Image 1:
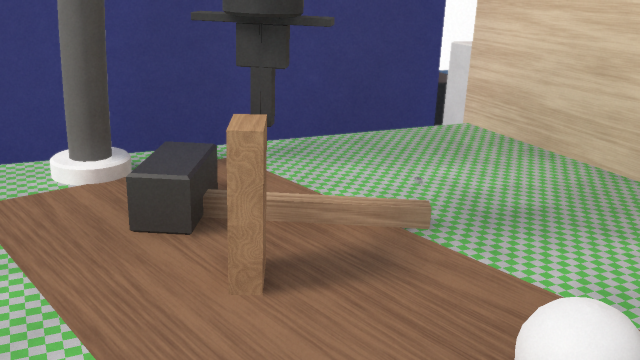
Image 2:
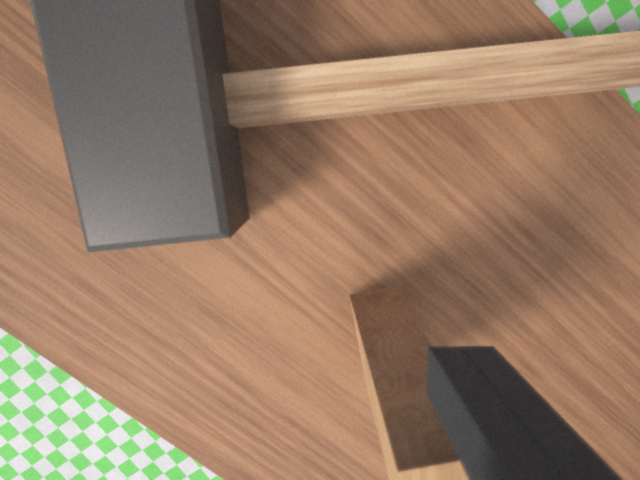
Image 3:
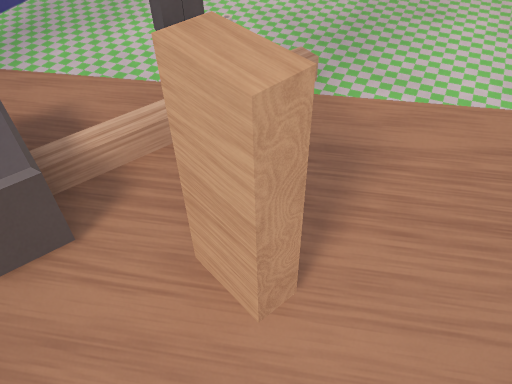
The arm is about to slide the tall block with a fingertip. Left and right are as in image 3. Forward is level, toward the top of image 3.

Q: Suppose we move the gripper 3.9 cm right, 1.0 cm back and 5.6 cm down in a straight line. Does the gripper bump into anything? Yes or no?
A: Yes
